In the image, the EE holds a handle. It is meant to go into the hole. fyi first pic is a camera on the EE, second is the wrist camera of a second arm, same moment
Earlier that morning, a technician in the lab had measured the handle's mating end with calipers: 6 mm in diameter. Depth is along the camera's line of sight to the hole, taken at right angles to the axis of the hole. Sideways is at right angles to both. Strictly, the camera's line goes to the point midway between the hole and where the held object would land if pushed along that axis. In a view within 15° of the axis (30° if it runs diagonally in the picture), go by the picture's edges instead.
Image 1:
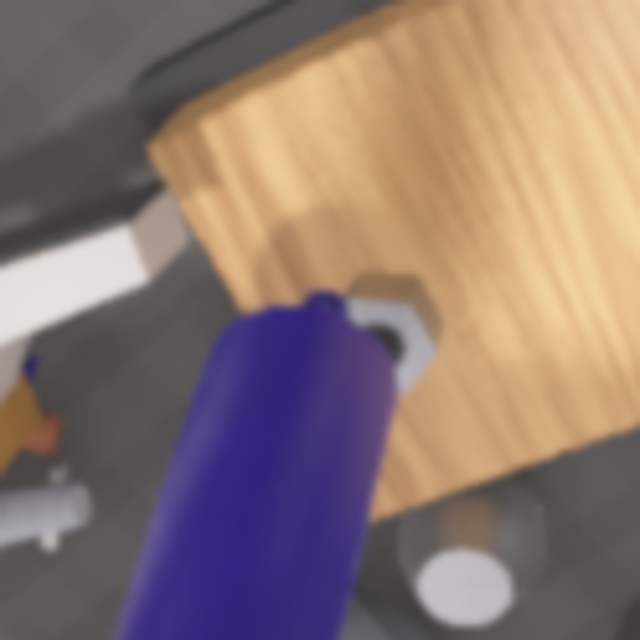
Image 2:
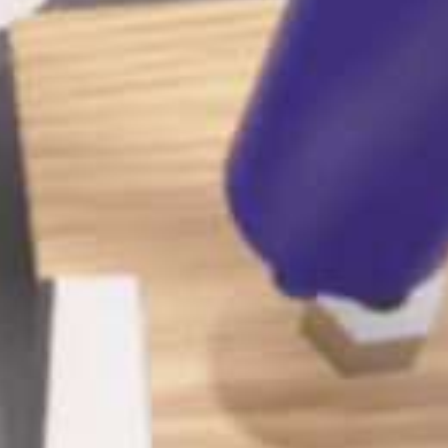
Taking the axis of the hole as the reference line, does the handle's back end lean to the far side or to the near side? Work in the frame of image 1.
far side

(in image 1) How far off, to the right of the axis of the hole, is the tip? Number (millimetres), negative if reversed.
-8

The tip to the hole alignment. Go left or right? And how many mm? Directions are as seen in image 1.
right, 8 mm

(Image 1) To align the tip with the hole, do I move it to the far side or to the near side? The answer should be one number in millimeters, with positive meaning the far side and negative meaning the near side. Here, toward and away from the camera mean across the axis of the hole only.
6

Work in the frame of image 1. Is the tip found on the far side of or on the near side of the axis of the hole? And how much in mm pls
near side, 6 mm

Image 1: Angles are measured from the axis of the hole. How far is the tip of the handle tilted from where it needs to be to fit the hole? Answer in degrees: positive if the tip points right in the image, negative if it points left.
-3°

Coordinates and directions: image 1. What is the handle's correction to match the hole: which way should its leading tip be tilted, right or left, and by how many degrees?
Right, 3 degrees

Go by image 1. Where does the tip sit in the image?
(325, 307)

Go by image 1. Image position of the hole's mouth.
(377, 348)

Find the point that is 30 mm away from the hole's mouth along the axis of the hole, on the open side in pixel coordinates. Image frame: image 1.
(337, 474)

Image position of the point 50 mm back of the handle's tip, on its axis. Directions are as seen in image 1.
(239, 599)

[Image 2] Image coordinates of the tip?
(298, 275)

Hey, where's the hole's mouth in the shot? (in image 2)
(378, 282)

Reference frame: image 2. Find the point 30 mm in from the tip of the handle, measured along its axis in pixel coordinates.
(394, 96)

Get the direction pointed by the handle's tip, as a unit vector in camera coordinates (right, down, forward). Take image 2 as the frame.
[-0.18, 0.48, 0.86]

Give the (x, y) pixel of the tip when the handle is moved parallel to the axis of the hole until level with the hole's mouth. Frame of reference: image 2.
(290, 302)

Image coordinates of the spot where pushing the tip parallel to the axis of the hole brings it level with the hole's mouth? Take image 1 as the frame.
(334, 288)
